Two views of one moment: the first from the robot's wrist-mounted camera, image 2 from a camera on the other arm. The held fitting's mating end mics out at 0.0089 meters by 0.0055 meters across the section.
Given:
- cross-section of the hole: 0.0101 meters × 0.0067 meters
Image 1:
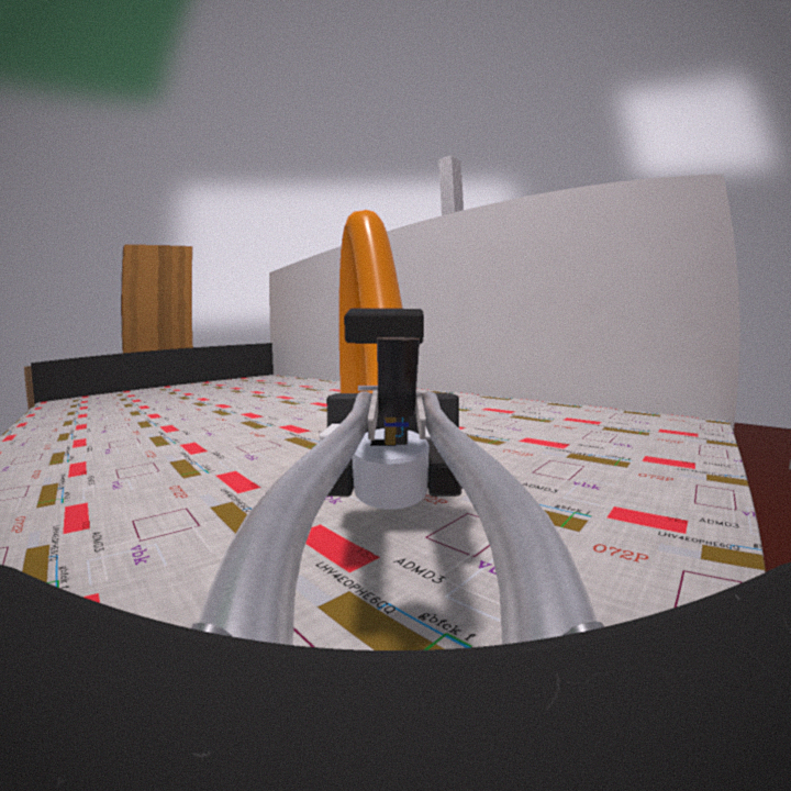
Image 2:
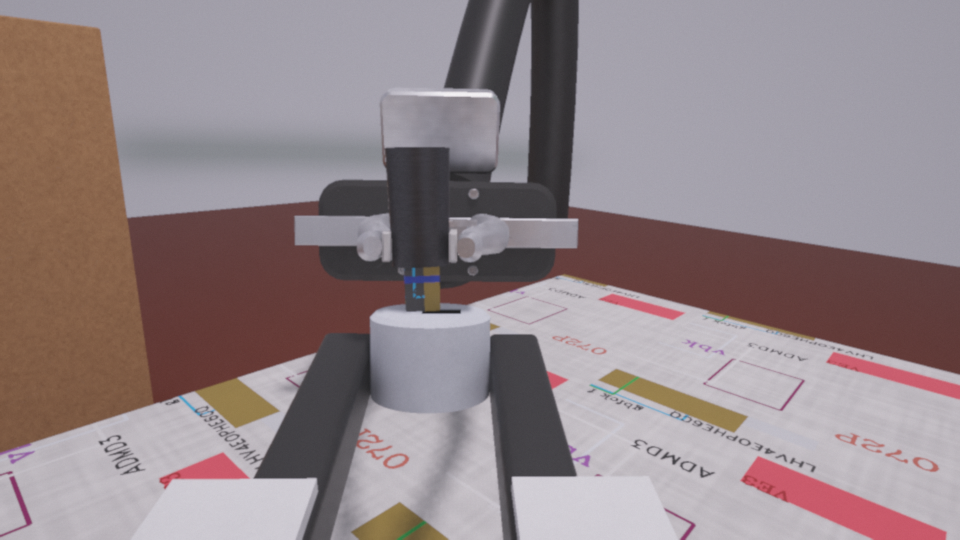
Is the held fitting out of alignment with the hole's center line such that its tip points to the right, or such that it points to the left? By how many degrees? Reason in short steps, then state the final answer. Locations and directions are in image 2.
Tip at [422, 309]
30 mm back along its center line: [418, 194]
If it were straight, that would be at [423, 194]
The difference has a component of 3.9 px to the left
At about 3.93 px/mm, that's 3.9 / 3.93 = 1.0 mm
Its rear end leans asin(1.0 / 30) = 2° that way, so its tip points to the right
=> 2° right
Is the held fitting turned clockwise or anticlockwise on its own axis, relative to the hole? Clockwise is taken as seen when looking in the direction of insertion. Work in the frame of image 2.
anticlockwise
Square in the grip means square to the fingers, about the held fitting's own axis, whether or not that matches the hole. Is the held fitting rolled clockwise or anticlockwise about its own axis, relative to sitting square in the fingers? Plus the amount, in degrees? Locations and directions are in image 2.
7° anticlockwise
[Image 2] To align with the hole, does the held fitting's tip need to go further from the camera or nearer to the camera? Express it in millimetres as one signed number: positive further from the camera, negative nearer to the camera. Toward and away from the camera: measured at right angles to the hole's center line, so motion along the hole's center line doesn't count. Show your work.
Image 2: tip at [422, 309], hole at [441, 311]
Image 1: tip at [395, 442], hole at [383, 442]
Let g be the gap along the axis, d the offset away from image 2's camera, and s the offset to the right in image 2
s ≈ -5.0 mm
In image 2 it looks 0.7 mm out along the axis: 0.99 g + 0.17 d = 0.7
In image 1 it looks -0.1 mm out along the axis: 0.9 g - 0.43 d = -0.1
Solving: g = 0.5 mm, d = 1.3 mm
=> -1.3
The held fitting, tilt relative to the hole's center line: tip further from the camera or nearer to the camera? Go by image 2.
further
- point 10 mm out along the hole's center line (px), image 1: [382, 419]
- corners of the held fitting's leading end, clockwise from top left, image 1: [384, 440], [405, 439], [407, 444], [385, 445]
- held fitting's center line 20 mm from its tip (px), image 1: [397, 394]
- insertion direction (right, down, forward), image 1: [0.00, 0.95, 0.32]
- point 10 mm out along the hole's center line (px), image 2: [442, 273]
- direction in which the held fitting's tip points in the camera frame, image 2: [0.01, 0.99, 0.17]
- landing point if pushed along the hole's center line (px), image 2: [422, 310]
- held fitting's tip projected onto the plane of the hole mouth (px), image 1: [395, 443]
